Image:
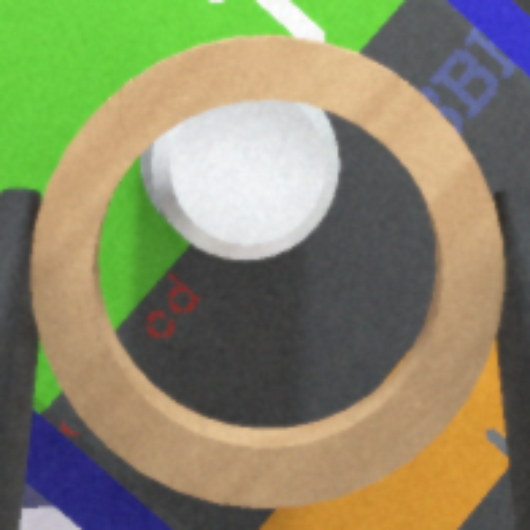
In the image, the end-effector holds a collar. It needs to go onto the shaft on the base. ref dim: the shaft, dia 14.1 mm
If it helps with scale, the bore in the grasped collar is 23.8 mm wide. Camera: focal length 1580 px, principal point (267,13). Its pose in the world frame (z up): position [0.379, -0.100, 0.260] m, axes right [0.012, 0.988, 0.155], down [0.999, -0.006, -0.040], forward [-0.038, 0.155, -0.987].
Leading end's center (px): (267,262)
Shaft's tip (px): (248,165)
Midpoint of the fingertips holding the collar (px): (267,213)
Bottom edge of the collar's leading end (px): (267,487)
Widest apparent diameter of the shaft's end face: 157 px
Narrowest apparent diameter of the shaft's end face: 153 px
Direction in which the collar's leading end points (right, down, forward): [0.00, -0.04, 1.00]
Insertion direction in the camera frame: [-0.16, 0.04, 0.99]
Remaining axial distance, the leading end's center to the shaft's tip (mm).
Hard to tell from nearly end-on: roughly 0 to 11 mm. A look from the side would settle it.
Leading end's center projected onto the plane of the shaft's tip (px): (256,254)
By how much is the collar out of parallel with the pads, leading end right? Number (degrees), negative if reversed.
0
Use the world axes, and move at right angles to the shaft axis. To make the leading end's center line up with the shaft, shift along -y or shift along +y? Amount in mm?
0.5 mm -y
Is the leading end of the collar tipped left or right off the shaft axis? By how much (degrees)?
9° right
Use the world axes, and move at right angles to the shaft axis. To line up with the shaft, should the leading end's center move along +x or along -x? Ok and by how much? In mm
6.5 mm -x
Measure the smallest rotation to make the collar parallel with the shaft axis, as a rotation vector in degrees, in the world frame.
[-9, -5, 0]
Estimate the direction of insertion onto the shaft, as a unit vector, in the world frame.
[0.00, 0.00, -1.00]
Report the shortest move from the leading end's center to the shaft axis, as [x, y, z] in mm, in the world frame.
[-6.5, -0.5, 0.0]
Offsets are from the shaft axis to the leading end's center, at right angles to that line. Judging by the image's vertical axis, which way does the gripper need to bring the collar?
Up
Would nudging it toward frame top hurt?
No
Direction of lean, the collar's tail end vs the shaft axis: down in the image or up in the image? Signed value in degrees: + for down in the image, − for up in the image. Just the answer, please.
5
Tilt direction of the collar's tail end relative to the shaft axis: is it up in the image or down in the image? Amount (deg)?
5° down
